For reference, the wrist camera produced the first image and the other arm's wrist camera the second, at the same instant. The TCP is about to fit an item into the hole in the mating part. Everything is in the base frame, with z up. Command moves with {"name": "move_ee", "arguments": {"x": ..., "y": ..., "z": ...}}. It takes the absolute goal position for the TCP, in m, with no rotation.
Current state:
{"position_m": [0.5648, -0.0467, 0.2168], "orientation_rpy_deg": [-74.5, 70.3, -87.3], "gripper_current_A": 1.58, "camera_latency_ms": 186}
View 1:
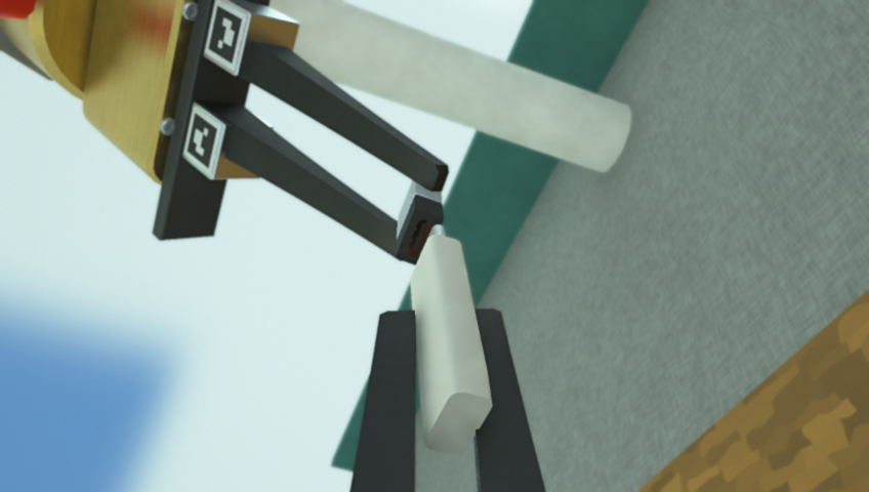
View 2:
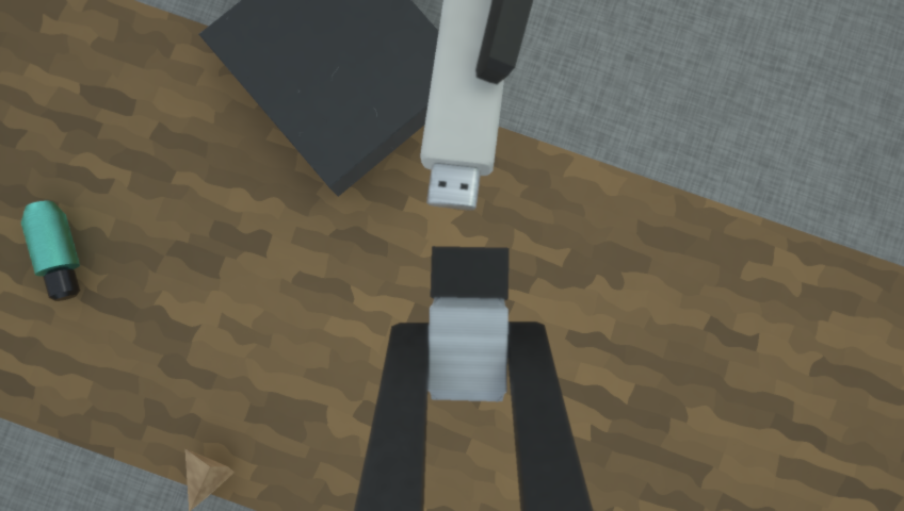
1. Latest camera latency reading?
186 ms
